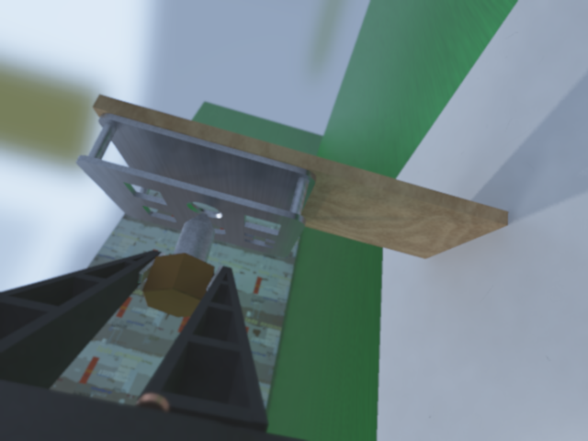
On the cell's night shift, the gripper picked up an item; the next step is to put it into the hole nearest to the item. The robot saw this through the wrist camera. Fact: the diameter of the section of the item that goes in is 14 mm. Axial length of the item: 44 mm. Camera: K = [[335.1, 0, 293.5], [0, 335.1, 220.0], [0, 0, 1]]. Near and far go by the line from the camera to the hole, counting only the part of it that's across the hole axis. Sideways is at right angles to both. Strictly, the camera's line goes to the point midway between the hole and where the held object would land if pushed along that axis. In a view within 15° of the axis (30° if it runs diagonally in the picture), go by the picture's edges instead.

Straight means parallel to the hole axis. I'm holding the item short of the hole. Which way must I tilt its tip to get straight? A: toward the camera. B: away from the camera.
A
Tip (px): x=204, y=215
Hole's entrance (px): x=204, y=210
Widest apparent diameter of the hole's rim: 32 px
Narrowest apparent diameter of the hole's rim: 9 px
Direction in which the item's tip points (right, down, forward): [0.08, -0.77, 0.64]
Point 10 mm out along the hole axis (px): x=197, y=230
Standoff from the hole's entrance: 1.9 mm
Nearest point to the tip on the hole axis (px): x=203, y=214
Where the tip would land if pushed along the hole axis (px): x=205, y=211
